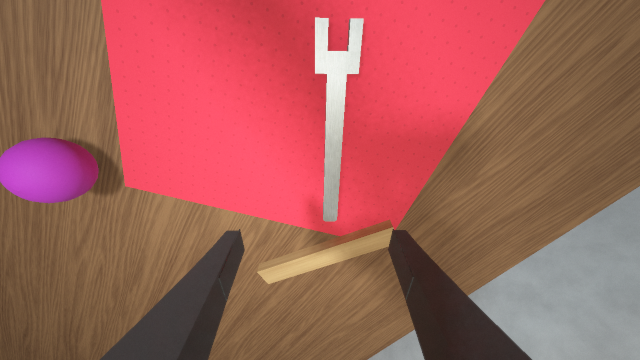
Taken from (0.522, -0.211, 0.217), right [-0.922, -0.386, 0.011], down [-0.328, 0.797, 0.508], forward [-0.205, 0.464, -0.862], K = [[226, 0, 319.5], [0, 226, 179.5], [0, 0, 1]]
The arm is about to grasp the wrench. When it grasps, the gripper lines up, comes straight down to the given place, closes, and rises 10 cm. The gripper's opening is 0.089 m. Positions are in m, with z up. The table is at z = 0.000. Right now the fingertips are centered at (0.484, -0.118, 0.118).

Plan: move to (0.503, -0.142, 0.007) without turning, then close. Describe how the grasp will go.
It's held firmly, and lifts cleanly.

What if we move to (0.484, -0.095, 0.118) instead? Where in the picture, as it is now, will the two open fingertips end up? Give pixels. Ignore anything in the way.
(234, 264) and (371, 263)

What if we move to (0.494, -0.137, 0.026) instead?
(265, 147) and (363, 147)
